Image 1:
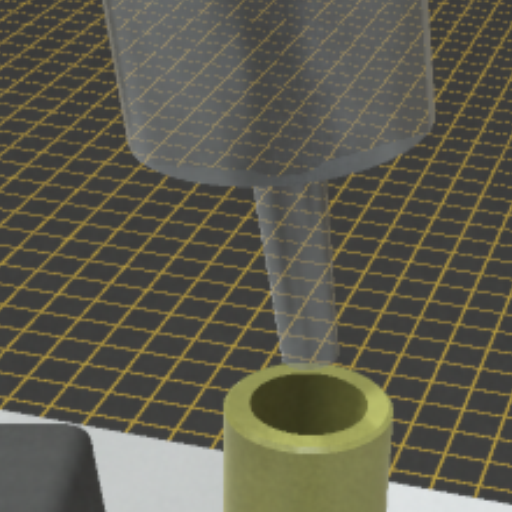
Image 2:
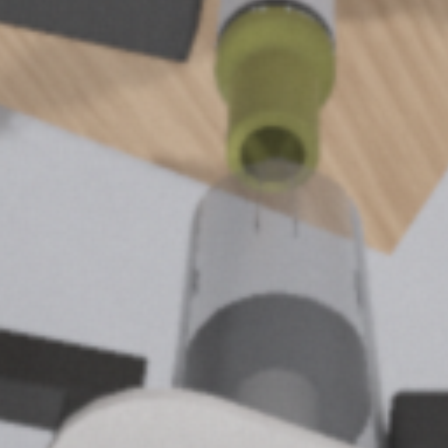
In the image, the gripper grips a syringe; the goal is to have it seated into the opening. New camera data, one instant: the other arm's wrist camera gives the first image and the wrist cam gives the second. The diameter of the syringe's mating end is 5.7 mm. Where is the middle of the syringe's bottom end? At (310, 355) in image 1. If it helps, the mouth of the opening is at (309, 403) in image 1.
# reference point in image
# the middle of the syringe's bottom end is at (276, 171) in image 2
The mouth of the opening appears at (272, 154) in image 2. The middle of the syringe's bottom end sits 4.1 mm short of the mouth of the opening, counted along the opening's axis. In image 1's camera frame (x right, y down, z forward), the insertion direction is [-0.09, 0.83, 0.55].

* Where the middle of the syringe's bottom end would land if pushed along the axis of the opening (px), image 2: (276, 155)
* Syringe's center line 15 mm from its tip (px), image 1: (289, 184)
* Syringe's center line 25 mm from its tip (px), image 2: (276, 261)
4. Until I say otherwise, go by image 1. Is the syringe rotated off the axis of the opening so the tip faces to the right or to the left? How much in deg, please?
7° right
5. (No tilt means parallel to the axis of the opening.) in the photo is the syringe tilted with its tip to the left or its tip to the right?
right
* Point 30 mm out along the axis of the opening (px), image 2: (268, 286)
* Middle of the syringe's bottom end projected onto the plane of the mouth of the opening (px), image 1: (309, 399)
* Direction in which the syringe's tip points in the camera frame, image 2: [0.00, -0.62, 0.78]
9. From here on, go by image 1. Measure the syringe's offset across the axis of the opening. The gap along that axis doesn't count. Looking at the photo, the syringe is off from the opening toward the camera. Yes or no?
No
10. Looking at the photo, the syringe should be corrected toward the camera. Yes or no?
Yes
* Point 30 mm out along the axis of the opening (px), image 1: (319, 48)
